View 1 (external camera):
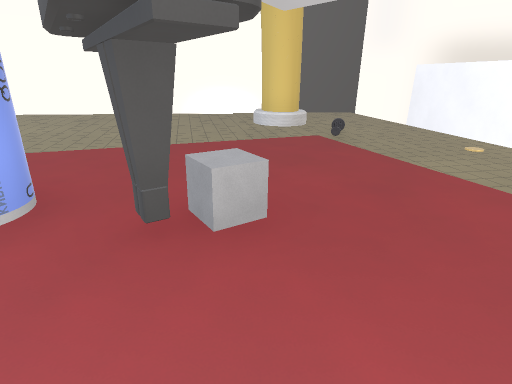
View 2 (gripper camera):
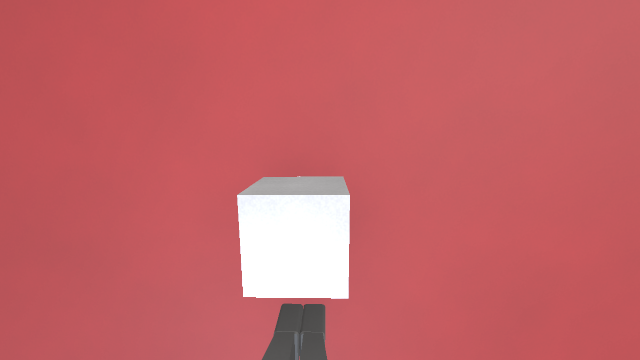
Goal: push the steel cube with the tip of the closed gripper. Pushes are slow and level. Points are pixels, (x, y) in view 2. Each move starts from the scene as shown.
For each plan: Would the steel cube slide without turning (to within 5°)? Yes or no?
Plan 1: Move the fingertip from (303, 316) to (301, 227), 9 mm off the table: Yes
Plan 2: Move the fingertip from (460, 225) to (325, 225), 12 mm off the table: Yes
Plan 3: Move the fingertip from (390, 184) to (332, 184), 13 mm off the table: No
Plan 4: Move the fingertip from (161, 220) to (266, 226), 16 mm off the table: Yes
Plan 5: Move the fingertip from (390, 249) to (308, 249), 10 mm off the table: No
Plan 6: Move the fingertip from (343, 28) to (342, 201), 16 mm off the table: No
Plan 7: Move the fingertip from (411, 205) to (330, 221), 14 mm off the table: Yes
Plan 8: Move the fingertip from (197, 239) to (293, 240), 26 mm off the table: Yes
